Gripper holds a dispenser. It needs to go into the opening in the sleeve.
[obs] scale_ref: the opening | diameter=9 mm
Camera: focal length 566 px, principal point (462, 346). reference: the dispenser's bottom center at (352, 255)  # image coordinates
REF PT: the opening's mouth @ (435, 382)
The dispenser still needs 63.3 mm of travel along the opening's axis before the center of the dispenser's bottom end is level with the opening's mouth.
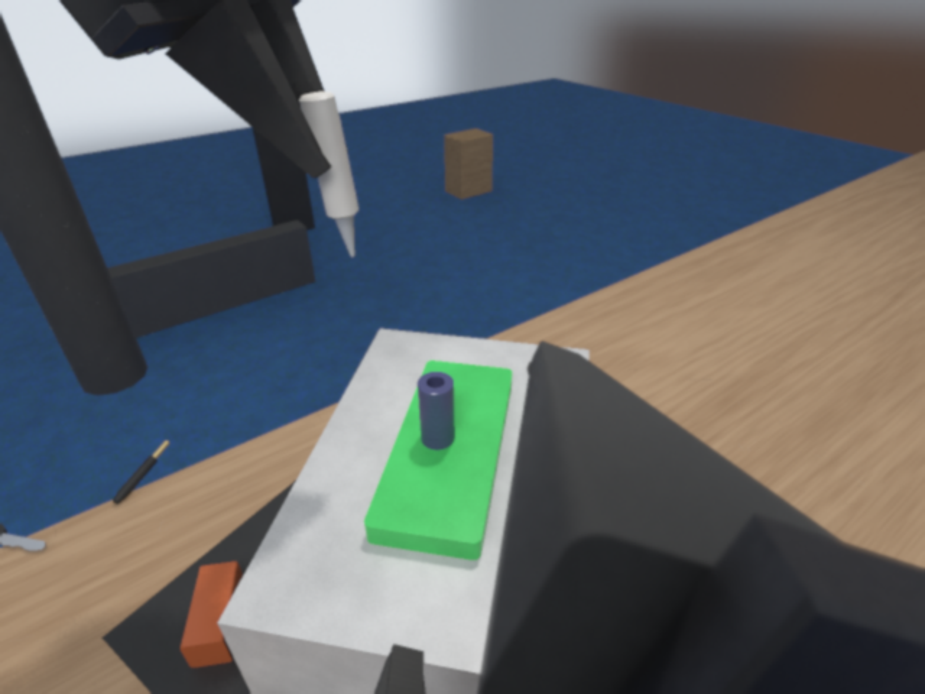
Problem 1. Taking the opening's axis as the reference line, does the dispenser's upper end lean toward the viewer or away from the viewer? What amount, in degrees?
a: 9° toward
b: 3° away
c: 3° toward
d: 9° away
b
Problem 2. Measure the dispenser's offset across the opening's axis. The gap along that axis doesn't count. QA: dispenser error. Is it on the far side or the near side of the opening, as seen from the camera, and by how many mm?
Far side, 13.8 mm
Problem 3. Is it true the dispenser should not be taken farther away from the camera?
Yes
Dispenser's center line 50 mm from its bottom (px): (325, 136)
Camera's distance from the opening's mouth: 27.6 cm
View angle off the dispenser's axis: 67°
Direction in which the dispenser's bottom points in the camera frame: [0.10, 0.83, 0.55]
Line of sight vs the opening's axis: 51°
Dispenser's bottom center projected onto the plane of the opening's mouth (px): (367, 371)
